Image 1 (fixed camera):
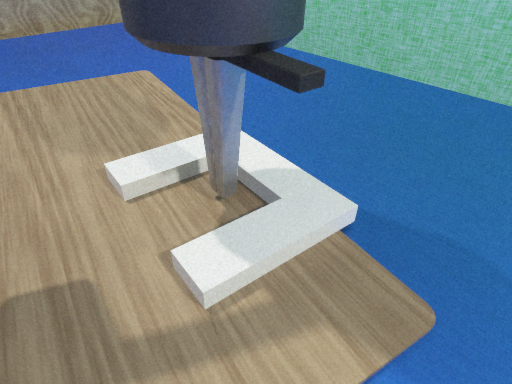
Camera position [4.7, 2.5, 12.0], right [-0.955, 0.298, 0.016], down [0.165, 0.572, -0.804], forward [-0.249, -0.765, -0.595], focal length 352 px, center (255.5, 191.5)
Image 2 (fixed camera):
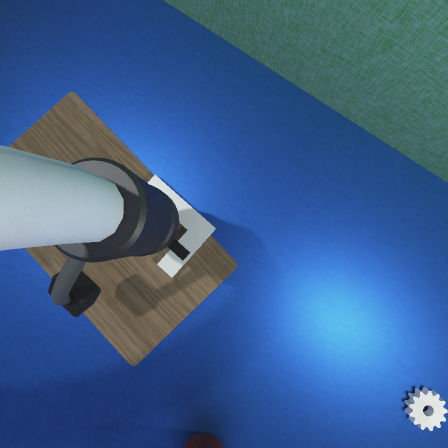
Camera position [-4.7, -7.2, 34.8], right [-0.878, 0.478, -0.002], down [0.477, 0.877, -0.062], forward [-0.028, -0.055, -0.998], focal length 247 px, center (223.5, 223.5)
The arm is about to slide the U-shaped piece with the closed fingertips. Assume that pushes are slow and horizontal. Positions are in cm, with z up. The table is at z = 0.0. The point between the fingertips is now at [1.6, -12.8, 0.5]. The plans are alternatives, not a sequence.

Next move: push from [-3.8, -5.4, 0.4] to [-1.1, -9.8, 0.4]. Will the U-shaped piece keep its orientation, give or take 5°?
Yes

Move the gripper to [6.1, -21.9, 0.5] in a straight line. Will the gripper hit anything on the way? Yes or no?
Yes

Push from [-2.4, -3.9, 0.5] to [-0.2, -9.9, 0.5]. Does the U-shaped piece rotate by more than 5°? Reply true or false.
false

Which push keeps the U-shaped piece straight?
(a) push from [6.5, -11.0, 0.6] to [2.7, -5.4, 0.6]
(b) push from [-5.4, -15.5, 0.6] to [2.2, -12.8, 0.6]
(b)

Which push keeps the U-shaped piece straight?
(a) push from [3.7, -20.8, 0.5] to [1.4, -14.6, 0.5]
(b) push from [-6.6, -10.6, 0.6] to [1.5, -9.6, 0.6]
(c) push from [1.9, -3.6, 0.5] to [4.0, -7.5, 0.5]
(a)

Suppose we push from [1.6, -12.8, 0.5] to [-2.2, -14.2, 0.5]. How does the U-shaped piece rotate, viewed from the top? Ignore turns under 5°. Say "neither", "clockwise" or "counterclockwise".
neither

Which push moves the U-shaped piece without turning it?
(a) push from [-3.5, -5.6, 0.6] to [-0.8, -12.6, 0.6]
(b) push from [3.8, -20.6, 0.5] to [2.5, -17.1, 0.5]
(b)

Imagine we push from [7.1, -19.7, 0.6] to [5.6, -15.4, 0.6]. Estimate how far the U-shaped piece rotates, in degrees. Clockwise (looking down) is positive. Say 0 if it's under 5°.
-10

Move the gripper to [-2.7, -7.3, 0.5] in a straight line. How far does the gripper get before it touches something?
About 2.4 cm

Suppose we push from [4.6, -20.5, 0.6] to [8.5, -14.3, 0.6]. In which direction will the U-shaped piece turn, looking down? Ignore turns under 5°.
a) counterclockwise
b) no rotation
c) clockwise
a

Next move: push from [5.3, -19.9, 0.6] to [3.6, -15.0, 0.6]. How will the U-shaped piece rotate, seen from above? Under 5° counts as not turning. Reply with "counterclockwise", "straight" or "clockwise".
counterclockwise

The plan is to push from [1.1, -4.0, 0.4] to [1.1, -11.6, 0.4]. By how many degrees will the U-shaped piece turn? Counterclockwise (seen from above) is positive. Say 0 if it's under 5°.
0
